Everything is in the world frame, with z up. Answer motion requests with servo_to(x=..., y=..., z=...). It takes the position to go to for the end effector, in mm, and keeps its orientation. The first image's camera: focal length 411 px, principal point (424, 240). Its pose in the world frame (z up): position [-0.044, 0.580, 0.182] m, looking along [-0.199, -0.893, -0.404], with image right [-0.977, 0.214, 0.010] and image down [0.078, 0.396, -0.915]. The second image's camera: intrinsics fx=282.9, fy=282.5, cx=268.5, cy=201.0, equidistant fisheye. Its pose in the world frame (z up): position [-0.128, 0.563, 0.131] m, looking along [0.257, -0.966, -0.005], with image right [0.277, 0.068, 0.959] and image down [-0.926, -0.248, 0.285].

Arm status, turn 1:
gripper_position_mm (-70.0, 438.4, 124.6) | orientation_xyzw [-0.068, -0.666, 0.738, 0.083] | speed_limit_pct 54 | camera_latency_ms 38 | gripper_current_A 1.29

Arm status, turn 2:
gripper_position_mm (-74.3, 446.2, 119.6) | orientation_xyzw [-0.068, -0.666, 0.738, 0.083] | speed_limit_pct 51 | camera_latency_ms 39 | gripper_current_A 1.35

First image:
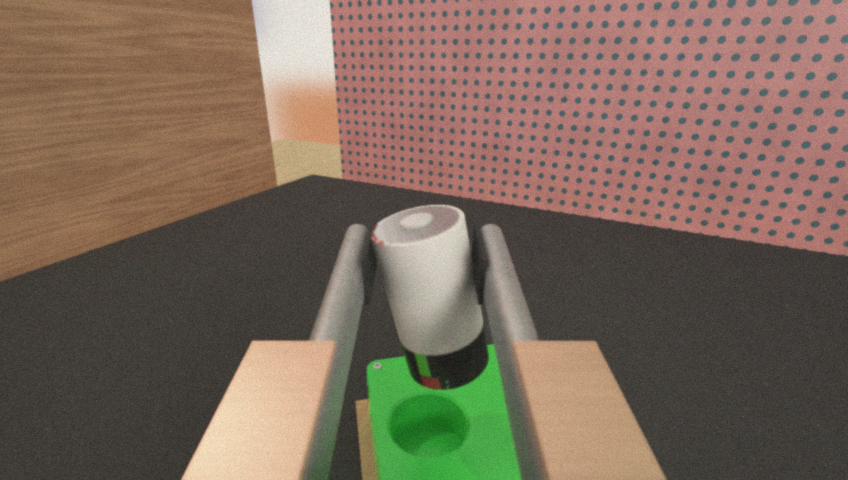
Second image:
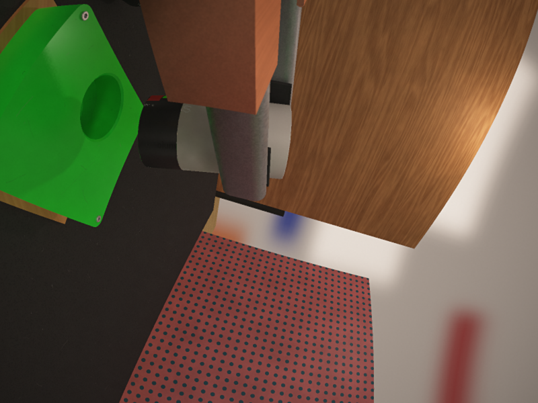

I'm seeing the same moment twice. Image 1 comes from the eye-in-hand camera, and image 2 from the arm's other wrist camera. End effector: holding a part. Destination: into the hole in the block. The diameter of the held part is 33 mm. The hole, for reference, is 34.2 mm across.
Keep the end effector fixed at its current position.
servo_to(x=-74.3, y=446.2, z=119.6)
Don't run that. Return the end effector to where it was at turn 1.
servo_to(x=-70.0, y=438.4, z=124.6)
